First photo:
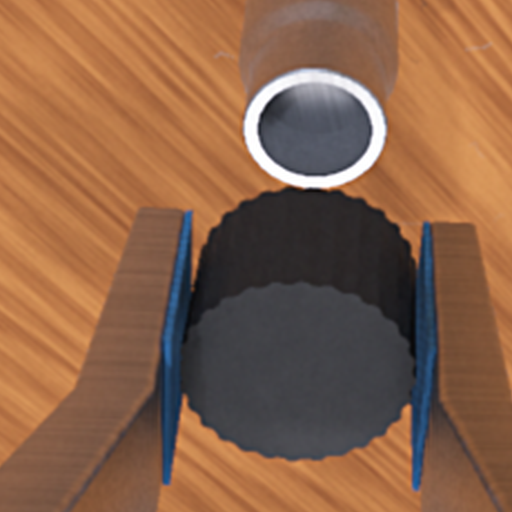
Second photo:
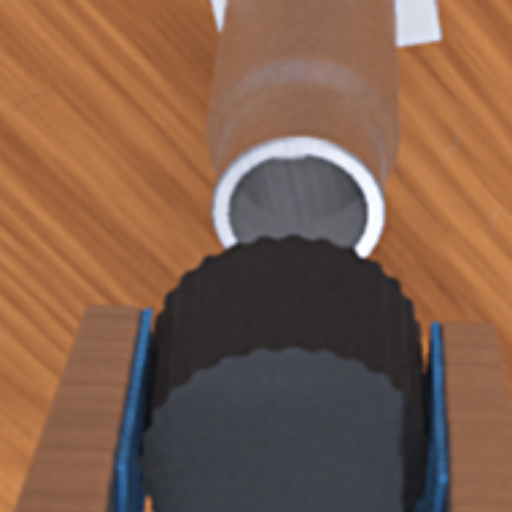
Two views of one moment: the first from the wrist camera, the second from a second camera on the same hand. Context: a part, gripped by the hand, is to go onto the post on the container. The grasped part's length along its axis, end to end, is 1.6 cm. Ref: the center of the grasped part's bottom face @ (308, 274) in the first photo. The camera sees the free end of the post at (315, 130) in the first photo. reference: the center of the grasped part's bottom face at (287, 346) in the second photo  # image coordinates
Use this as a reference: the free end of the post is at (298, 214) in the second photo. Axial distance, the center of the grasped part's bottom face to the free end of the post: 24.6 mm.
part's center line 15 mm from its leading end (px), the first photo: (297, 370)
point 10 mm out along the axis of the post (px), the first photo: (312, 180)
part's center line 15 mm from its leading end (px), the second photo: (286, 459)
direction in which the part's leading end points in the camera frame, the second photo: [-0.12, -0.51, 0.85]
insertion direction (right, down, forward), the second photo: [-0.09, -0.50, 0.86]
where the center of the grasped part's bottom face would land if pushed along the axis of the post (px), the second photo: (297, 198)
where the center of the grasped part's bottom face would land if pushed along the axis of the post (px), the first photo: (316, 143)

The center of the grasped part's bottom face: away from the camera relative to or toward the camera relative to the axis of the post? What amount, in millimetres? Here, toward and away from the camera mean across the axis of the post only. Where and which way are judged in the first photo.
away, 1.8 mm

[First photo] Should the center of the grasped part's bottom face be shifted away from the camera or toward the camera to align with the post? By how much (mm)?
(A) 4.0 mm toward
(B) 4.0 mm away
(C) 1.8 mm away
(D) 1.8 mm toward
D

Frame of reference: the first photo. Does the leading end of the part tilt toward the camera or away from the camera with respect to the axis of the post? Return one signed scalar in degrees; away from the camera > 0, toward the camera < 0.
1

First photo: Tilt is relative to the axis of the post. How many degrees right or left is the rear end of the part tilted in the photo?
2° left.

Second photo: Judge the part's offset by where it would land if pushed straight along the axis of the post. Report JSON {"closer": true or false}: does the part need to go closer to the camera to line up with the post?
{"closer": false}
